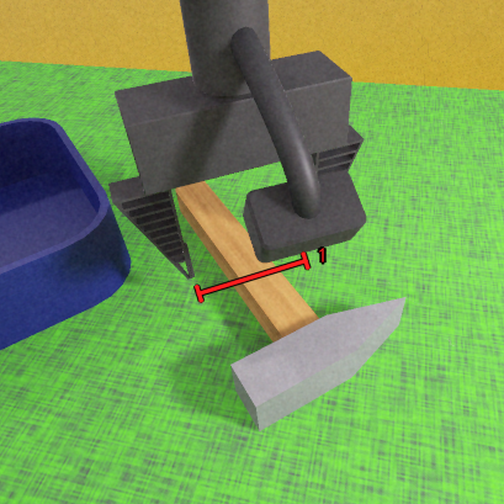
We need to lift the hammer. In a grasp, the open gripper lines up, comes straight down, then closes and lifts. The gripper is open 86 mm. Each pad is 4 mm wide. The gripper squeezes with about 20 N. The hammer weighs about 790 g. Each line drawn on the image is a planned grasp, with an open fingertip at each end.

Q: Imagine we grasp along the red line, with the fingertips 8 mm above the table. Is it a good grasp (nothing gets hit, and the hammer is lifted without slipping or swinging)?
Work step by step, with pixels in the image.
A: Open fingertips: [199, 293] and [305, 260]
Way in: clear.
The fingers overlap it by 15 mm from their tips.
Width at the pads: 28 mm
Once gripped, the pads press on it about 10° from head-on.
Weight: about 790 g
Center of mass: [304, 348], 78 mm horizontally from the middle of where it's gripped
That's more twist than the pads can resist.
Answer: No.
